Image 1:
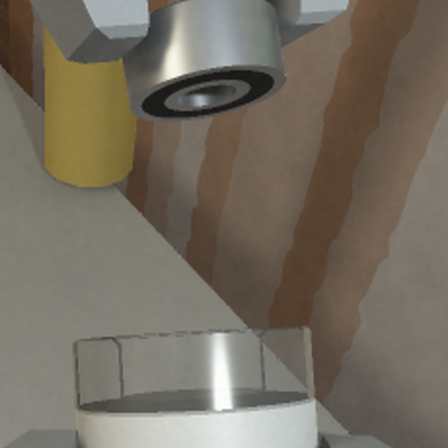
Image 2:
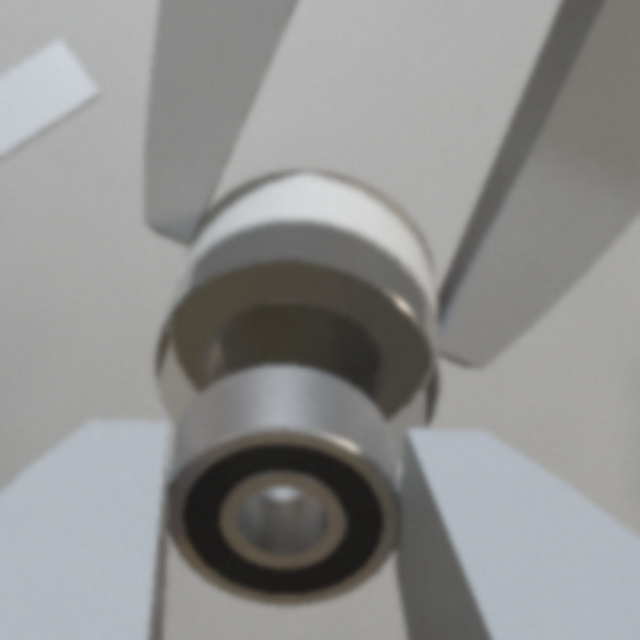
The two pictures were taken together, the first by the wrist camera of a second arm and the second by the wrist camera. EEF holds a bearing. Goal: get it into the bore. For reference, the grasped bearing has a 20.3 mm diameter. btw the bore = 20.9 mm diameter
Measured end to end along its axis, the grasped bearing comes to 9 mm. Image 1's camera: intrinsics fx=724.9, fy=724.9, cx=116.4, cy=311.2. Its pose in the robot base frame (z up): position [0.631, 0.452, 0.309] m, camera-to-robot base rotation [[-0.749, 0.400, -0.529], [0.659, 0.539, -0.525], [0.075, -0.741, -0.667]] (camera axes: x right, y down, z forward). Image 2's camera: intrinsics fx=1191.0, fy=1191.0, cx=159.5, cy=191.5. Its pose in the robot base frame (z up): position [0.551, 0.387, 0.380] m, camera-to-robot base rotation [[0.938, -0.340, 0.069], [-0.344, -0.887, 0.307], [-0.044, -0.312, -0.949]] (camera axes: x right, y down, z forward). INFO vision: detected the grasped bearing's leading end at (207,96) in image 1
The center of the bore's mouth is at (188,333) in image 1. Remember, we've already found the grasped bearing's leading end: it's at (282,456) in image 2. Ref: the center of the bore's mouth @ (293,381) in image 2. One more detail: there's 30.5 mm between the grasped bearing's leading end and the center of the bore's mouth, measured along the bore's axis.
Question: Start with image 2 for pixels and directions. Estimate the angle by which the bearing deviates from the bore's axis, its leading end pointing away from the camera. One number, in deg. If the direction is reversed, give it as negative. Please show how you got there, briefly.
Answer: If it were straight, the bearing would be seen about 39° from end-on
It's seen about 40° from end-on
Its tail end leans 40 - 39 = 1° further from the camera, so its leading end points nearer to the camera
Answer: -1

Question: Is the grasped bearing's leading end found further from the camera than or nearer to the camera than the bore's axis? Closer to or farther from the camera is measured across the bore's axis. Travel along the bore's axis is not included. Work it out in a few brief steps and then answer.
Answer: Image 2: leading end at (282,456), bore at (293,381)
Image 1: leading end at (207,96), bore at (188,333)
Let g be the gap along the axis, d the offset away from image 2's camera, and s the offset to the right in image 2
s ≈ -0.1 mm
In image 2 it looks 6.9 mm out along the axis: 0.59 g + 0.81 d = 6.9
In image 1 it looks 30.7 mm out along the axis: 1.0 g - 0.01 d = 30.7
Solving: g = 30.6 mm, d = -13.7 mm
Answer: nearer

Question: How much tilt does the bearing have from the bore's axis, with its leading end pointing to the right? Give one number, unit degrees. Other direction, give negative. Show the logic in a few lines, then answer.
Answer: Leading end at (282,456)
10 mm back along its center line: (282,533)
If it were straight, that would be at (271,531)
The difference has a component of 10.7 px to the right
At about 11.86 px/mm, that's 10.7 / 11.86 = 0.9 mm
Its tail end leans asin(0.9 / 10) = 5° that way, so its leading end points to the left
Answer: -5
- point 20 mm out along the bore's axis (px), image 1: (180,198)
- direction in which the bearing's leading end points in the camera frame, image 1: [0.15, 0.99, -0.03]
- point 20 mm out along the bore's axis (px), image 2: (278,492)
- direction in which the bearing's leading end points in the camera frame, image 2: [0.09, -0.46, 0.88]
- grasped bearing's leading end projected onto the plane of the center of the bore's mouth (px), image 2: (307,286)
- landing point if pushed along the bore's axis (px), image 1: (222,330)
